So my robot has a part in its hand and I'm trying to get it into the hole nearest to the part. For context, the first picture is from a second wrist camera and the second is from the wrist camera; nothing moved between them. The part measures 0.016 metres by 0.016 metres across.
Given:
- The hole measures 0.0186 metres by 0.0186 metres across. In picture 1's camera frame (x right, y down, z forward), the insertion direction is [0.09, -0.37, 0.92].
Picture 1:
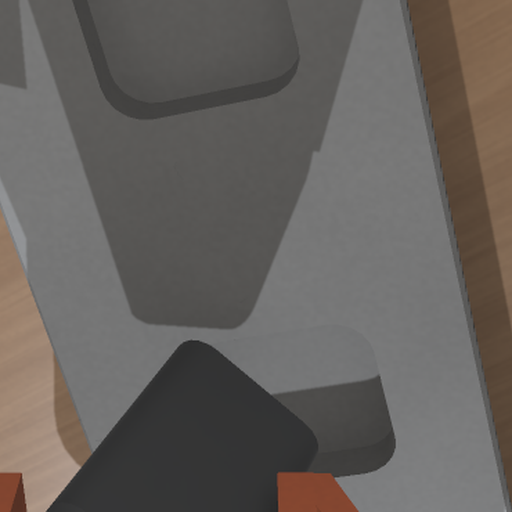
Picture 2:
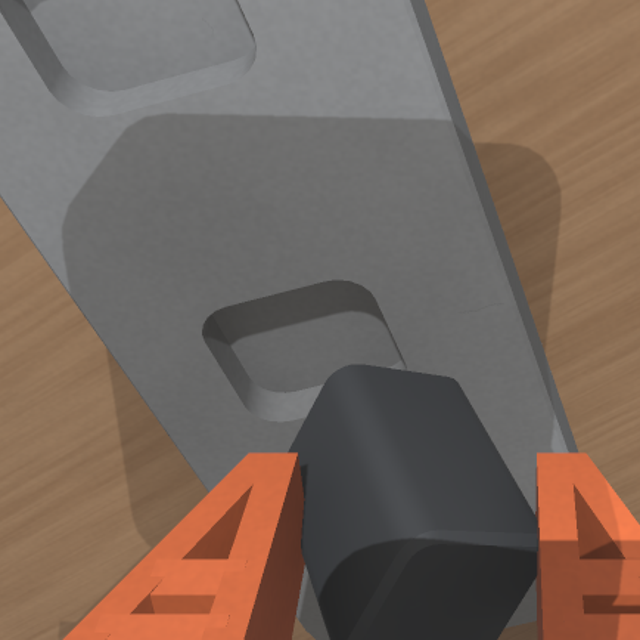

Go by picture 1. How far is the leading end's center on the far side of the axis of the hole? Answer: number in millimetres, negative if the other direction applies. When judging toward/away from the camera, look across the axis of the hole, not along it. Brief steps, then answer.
Picture 1: leading end at (223, 424), hole at (294, 408)
Picture 2: leading end at (369, 427), hole at (308, 354)
Let g be the gap along the axis, d the offset away from picture 1's camera, and s the offset to the right in picture 1
s ≈ -6.7 mm
In picture 1 it looks 2.1 mm out along the axis: 0.62 g + 0.78 d + 0.04 s = 2.1
In picture 2 it looks 6.9 mm out along the axis: 0.74 g - 0.68 d + 0.05 s = 6.9
Solving: g = 7.3 mm, d = -2.7 mm
Answer: -2.7
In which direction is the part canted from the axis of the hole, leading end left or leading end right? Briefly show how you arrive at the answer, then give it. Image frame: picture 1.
Leading end at (223, 424)
10 mm back along its center line: (173, 499)
If it were straight, that would be at (210, 500)
The difference has a component of 38.0 px left
At about 11.48 px/mm, that's 38.0 / 11.48 = 3.3 mm
Its back end leans asin(3.3 / 10) = 19° that way, so its leading end points right
Answer: right
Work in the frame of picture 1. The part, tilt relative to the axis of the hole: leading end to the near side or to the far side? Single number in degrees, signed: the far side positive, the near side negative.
-6
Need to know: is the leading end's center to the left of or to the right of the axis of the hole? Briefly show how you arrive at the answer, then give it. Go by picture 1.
Leading end at (223, 424), hole at (294, 408)
Gap along the axis ≈ 7.3 mm
Pushed straight in, it lands at (232, 377)
Its miss has a component of 66.2 px left
Scale that way ≈ 9.84 px/mm
Offset = 66.2 / 9.84 = 6.7 mm
Answer: left
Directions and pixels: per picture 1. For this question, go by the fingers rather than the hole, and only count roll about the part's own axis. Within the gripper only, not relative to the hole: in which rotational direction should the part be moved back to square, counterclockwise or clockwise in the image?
Counterclockwise
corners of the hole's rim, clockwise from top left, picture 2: (188, 316), (362, 271), (417, 389), (258, 428)
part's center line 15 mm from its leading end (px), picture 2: (420, 542)
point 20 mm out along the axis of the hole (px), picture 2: (291, 522)
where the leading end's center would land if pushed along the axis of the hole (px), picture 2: (371, 372)
